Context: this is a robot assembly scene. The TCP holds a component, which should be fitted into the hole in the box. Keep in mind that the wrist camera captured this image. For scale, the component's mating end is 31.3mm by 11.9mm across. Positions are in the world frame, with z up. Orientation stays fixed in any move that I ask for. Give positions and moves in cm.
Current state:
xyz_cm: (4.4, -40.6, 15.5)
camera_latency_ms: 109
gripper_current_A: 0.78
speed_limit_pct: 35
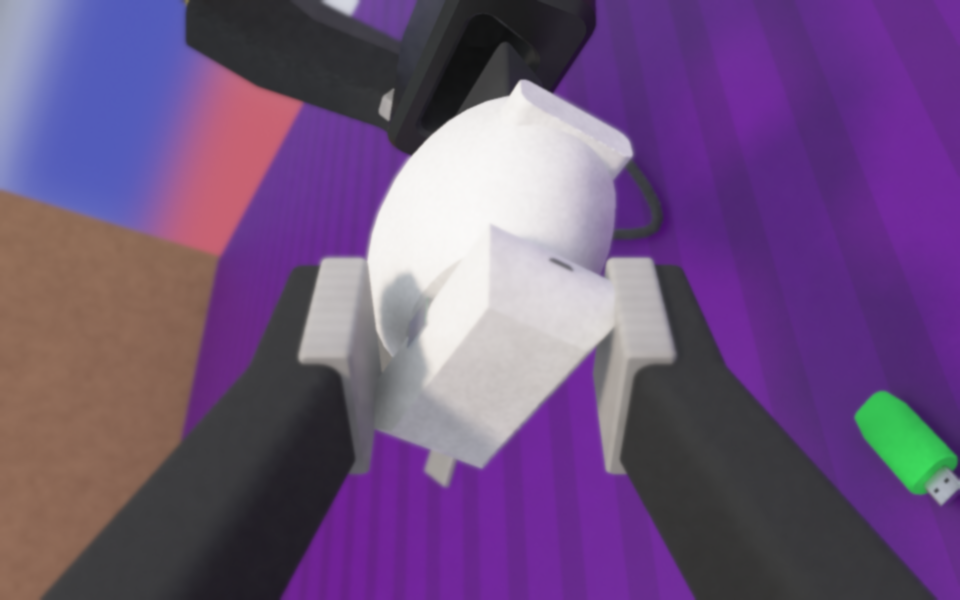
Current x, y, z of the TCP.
(4.4, -40.6, 15.5)
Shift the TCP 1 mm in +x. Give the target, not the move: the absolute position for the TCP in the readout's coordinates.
(4.5, -40.6, 15.5)
